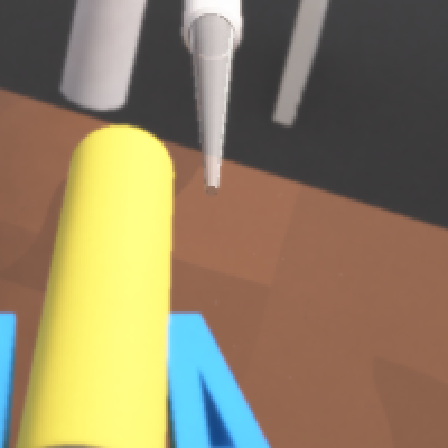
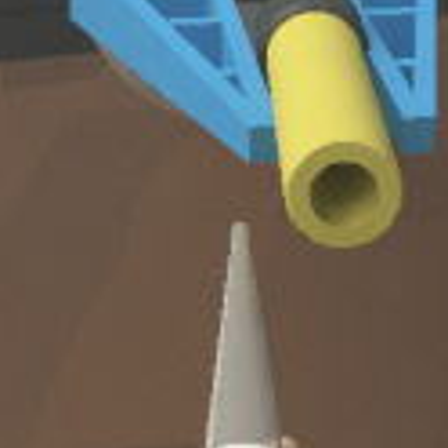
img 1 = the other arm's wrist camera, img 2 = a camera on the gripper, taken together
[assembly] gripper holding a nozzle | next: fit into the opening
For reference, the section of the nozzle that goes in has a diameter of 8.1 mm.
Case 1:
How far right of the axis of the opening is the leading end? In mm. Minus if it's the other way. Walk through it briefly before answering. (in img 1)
Leading end at [211, 191], opening at [121, 170]
Gap along the axis ≈ 1.2 mm
Pushed straight in, it lands at [211, 196]
Its miss has a component of 91.0 px right
Scale that way ≈ 7.24 px/mm
Offset = 91.0 / 7.24 = 12.6 mm
Answer: 12.6
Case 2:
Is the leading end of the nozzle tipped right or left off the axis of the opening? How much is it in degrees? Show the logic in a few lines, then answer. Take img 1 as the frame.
Leading end at [211, 191]
50 mm back along its center line: [211, 45]
If it were straight, that would be at [207, 32]
The difference has a component of 5.3 px right
At about 5.51 px/mm, that's 5.3 / 5.51 = 1.0 mm
Its tail end leans asin(1.0 / 50) = 1° that way, so its leading end points left
Answer: left, 1°
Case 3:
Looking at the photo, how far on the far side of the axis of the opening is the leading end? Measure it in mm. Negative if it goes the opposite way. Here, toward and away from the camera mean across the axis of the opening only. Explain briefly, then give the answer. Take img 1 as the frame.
Img 1: leading end at [211, 191], opening at [121, 170]
Img 2: leading end at [240, 228], opening at [344, 194]
Let g be the gap along the axis, d the offset away from img 1's camera, and s the offset to the right in img 1
s ≈ 12.6 mm
In img 1 it looks -1.2 mm out along the axis: 0.55 g - 0.84 d + 0.06 s = -1.2
In img 2 it looks 1.2 mm out along the axis: 0.37 g + 0.91 d - 0.17 s = 1.2
Solving: g = 1.3 mm, d = 3.2 mm
Answer: 3.2
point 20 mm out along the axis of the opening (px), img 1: [129, 98]
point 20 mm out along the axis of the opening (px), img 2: [359, 262]
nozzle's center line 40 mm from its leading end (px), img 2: [243, 405]
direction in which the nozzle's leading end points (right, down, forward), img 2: [-0.02, -0.31, 0.95]
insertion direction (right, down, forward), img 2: [-0.03, -0.27, 0.96]
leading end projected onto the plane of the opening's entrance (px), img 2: [240, 224]
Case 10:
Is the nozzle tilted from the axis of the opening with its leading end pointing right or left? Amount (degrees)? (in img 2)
right, 1°
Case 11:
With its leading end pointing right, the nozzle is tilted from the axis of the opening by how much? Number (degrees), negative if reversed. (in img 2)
1
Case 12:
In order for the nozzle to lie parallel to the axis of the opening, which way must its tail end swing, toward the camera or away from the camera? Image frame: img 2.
toward
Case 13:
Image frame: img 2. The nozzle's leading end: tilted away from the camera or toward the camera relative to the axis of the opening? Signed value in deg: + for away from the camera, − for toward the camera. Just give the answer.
-3
